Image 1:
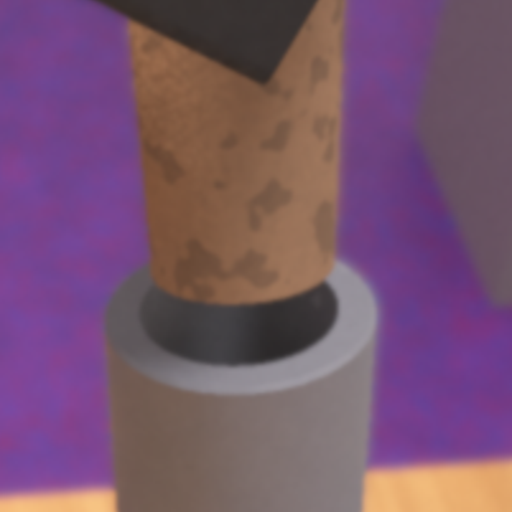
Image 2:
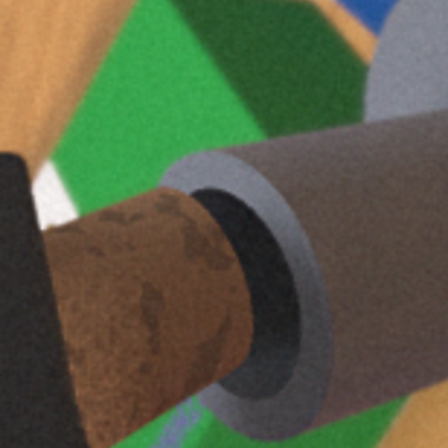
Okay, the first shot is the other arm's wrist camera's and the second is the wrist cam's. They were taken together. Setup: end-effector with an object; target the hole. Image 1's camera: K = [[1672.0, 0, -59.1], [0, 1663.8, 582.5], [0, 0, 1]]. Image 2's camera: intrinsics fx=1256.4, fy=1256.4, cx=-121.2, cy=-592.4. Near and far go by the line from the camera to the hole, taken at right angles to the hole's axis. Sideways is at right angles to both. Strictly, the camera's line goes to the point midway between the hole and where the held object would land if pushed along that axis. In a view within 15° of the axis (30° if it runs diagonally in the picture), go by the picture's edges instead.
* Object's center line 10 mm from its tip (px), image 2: (101, 320)
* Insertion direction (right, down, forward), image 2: [0.83, 0.19, 0.52]
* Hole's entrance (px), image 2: (228, 290)
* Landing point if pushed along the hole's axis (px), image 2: (231, 266)
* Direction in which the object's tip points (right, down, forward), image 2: [0.84, 0.02, 0.54]
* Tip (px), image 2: (189, 277)
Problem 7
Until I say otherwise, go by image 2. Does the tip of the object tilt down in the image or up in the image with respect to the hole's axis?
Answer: Up
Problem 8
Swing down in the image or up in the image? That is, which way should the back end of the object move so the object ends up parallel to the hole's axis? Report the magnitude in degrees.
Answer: 8 deg up
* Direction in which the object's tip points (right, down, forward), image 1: [0.12, 0.83, 0.55]
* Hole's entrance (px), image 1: (238, 308)
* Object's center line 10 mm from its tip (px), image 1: (238, 135)
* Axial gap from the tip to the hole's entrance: 5 mm
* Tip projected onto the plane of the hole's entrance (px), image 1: (241, 322)
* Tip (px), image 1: (241, 265)
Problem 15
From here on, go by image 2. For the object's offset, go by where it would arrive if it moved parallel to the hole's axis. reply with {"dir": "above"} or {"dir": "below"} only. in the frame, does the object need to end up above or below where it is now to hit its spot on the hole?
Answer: {"dir": "below"}
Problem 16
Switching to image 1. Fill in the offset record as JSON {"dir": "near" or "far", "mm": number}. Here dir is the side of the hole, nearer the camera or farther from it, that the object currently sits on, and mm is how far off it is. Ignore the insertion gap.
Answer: {"dir": "near", "mm": 2}
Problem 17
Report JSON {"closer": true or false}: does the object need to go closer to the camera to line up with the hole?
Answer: {"closer": false}
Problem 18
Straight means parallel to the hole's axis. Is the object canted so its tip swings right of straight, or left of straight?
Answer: Right
